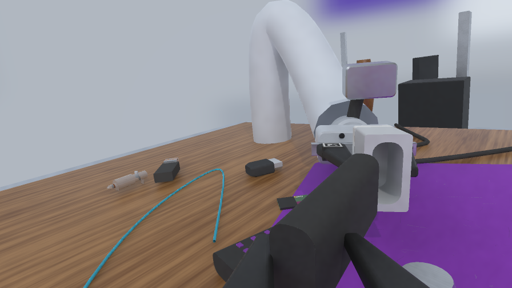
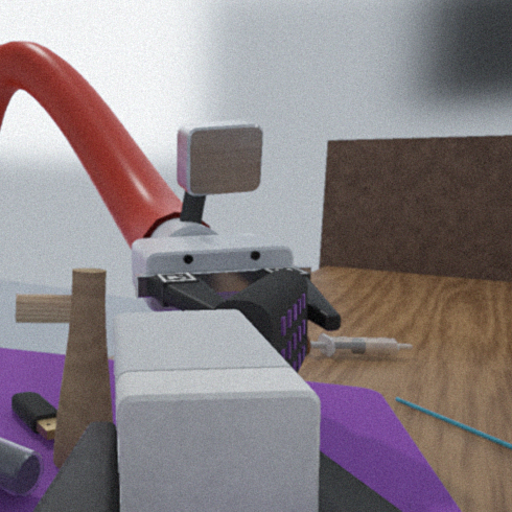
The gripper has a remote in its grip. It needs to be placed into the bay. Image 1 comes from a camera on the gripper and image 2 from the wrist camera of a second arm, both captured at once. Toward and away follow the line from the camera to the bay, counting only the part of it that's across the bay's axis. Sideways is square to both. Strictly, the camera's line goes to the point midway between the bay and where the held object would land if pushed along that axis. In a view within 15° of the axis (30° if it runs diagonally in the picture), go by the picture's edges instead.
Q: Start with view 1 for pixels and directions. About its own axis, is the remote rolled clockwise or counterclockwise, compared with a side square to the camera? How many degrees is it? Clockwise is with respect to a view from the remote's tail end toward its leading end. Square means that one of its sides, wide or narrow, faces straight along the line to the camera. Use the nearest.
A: Counterclockwise, 30.8°
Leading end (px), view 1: x=362, y=187

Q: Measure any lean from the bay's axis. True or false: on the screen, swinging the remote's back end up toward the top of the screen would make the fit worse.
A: False

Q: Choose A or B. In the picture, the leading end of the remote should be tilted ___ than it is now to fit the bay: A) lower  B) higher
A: A

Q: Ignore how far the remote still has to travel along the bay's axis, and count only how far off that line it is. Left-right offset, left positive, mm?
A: 19.9 mm

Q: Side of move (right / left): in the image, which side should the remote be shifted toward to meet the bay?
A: Right
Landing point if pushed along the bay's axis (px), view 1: x=353, y=173
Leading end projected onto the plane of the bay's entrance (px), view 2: x=270, y=416

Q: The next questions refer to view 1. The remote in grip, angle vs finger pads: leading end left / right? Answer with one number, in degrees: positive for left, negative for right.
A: -32.1
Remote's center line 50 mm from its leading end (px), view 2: x=271, y=333
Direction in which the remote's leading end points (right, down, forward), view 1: [0.56, -0.25, 0.79]
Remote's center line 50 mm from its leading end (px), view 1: x=328, y=231
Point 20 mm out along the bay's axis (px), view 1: x=396, y=183
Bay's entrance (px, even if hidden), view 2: x=179, y=420
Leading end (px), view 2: x=239, y=370

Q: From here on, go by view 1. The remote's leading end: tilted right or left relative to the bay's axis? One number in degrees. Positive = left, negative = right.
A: -25.7

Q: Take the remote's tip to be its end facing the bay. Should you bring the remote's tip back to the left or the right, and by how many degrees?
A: The left, 25.7°
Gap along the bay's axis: 27.7 mm
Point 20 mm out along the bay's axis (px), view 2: x=169, y=385
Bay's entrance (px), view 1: x=386, y=173
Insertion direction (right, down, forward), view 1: [0.14, -0.19, 0.97]

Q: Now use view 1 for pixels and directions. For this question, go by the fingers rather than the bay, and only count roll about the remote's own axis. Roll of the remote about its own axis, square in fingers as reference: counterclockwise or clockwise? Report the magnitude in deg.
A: Counterclockwise, 2.0°

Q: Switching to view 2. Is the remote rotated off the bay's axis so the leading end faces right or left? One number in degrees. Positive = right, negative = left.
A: -21.5
